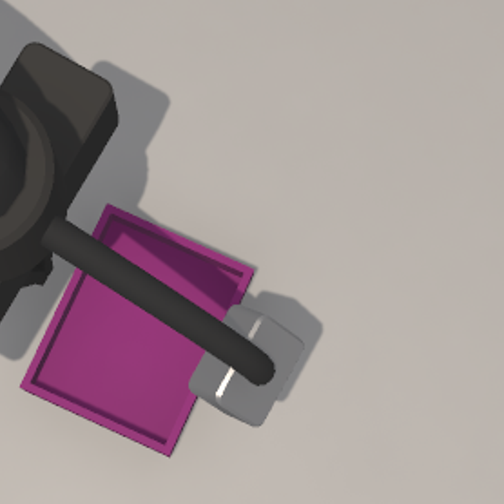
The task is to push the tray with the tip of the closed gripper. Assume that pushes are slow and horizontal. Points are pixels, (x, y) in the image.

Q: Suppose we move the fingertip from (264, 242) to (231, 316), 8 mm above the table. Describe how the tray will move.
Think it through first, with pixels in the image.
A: In the image, it goes mostly down.
The center of mass is at (138, 331).
The push's line passes right of the center of mass.
Pushing down, right of the center of mass, turns it clockwise.
Answer: It slides, and turns clockwise by about 15° (seen from above).
